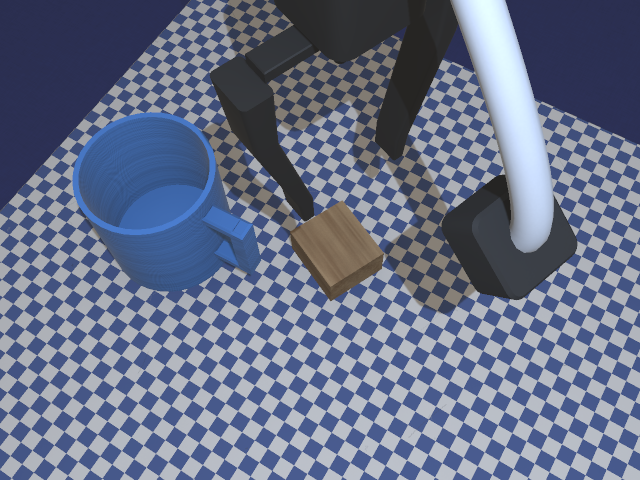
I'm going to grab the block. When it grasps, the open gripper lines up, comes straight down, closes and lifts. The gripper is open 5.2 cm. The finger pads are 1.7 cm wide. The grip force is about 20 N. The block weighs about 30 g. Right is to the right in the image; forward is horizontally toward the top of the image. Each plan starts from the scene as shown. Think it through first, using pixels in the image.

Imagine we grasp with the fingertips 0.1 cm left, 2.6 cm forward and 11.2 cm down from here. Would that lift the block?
Open fingertips: (310, 250) and (370, 208)
Their height above the table: 1.1 cm
Way in: a finger hits the block at (300, 233).
Answer: No

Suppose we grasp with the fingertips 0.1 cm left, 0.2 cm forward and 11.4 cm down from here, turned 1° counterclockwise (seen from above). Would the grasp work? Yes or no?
Open fingertips: (311, 285) and (372, 240)
Their height above the table: 0.9 cm
Way in: clear.
The fingers overlap it by 1.7 cm from their tips.
Width at the pads: 4.2 cm
Once gripped, the pads press on it about 5° from head-on.
Weight: about 30 g
Center of mass: (336, 250), 0.8 cm horizontally from the middle of where it's gripped
The pads can hold that.
Answer: Yes

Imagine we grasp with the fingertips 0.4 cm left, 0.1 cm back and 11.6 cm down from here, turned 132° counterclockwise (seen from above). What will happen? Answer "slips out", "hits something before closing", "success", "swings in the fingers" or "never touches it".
Open fingertips: (298, 262) and (375, 273)
Their height above the table: 0.7 cm
Way in: a finger hits the block at (379, 251).
Answer: hits something before closing

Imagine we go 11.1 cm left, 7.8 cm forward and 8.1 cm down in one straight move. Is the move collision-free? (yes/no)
Path of the gripper's tip: (345, 176) to (178, 141)
Height above the table: 12.3 cm to 4.2 cm
After 7.3 cm, a finger hits the mug at (211, 173).
Answer: no

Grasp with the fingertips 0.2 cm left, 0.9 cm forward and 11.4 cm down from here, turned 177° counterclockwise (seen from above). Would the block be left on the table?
Open fingertips: (307, 273) and (371, 233)
Their height above the table: 0.9 cm
Way in: clear.
The fingers overlap it by 1.7 cm from their tips.
Width at the pads: 4.1 cm
Once gripped, the pads press on it head-on.
Weight: about 30 g
Center of mass: (336, 250), 0.2 cm horizontally from the middle of where it's gripped
The pads can hold that.
Answer: No

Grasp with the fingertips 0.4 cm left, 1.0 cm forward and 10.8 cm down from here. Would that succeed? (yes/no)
Open fingertips: (305, 270) and (367, 226)
Their height above the table: 1.5 cm
Way in: clear.
The fingers overlap it by 1.0 cm from their tips.
Width at the pads: 4.2 cm
Once gripped, the pads press on it head-on.
Weight: about 30 g
Center of mass: (336, 250), 0.0 cm horizontally from the middle of where it's gripped
The pads can hold that.
Answer: yes
